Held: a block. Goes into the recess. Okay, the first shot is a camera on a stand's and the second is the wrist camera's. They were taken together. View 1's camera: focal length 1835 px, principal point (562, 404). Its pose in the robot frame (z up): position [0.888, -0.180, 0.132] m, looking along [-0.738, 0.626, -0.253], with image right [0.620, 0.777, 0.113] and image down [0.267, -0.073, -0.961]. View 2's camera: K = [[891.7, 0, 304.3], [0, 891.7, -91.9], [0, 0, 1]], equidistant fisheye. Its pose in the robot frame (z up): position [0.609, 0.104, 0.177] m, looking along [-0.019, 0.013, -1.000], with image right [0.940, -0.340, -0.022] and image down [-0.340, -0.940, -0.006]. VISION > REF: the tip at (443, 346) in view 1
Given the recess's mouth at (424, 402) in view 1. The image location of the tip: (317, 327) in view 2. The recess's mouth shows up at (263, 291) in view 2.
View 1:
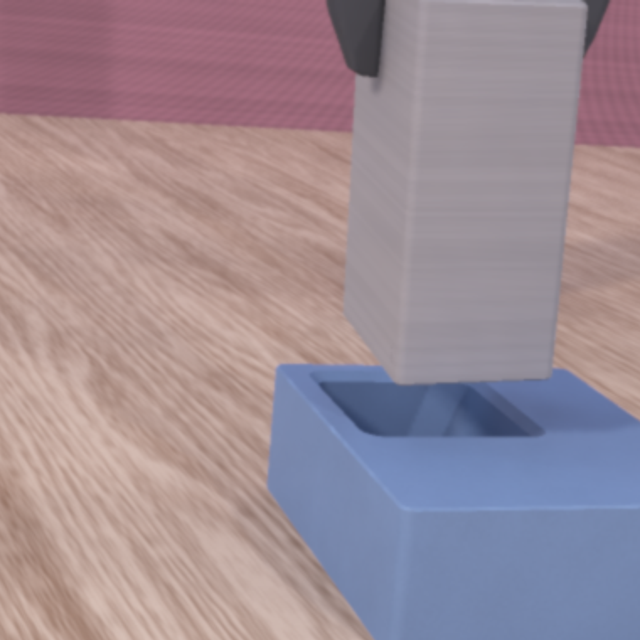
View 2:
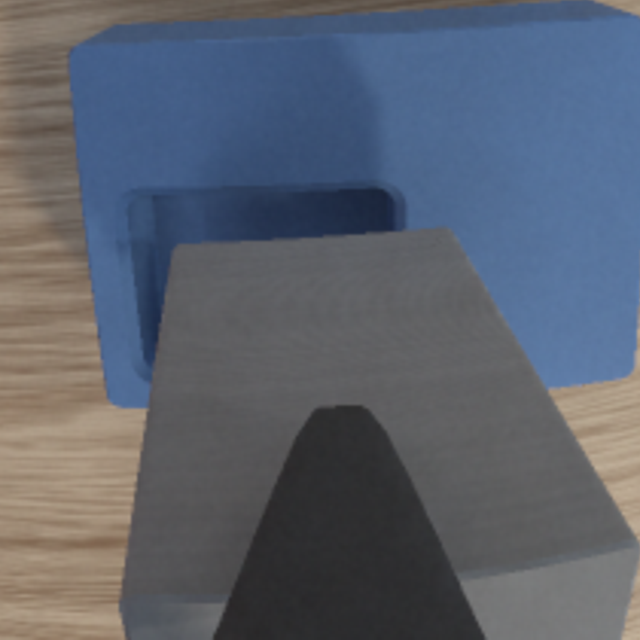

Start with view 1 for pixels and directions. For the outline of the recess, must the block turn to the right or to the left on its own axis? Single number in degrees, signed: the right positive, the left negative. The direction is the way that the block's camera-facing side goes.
+1
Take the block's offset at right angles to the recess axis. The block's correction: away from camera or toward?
Away from the camera.
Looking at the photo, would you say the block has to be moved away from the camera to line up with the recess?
Yes
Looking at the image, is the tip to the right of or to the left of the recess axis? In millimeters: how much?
right, 3.0 mm
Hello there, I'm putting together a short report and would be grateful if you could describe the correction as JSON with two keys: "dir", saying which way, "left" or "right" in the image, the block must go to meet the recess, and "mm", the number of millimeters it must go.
{"dir": "left", "mm": 3.0}
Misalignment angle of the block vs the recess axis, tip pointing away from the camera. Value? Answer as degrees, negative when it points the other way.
+6
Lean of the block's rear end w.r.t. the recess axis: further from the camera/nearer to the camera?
nearer
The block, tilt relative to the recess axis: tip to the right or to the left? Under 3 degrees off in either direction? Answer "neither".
neither
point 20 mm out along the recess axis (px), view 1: (432, 312)
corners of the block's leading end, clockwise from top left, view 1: (344, 314), (484, 311), (550, 379), (397, 385)
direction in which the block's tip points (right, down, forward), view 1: [-0.09, 0.93, 0.35]
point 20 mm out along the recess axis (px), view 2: (255, 341)
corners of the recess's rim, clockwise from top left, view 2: (122, 198), (394, 190), (399, 371), (143, 377)
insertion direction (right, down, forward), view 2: [0.02, 0.01, 1.00]
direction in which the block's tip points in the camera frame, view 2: [-0.07, -0.05, 1.00]
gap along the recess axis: 15.0 mm
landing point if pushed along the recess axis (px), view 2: (318, 290)
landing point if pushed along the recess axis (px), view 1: (437, 415)
